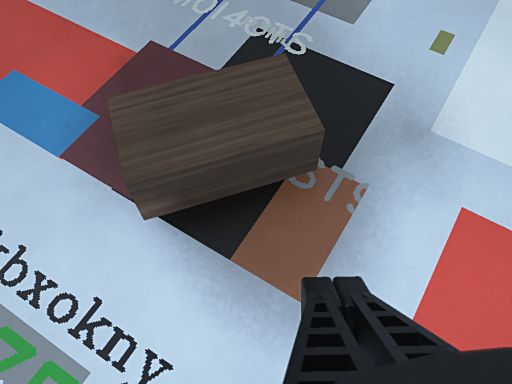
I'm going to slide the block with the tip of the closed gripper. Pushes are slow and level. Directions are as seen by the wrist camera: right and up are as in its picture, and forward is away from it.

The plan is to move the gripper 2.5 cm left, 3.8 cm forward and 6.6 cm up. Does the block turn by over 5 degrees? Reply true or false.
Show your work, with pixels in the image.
The push goes from (331, 298) to (249, 106).
In the image, it goes mostly up.
The center of mass is at (216, 135). Projected to the push's height, it's at (214, 126).
The push's line passes right of the center of mass.
Pushing up, right of the center of mass, turns it counterclockwise.
Answer: true
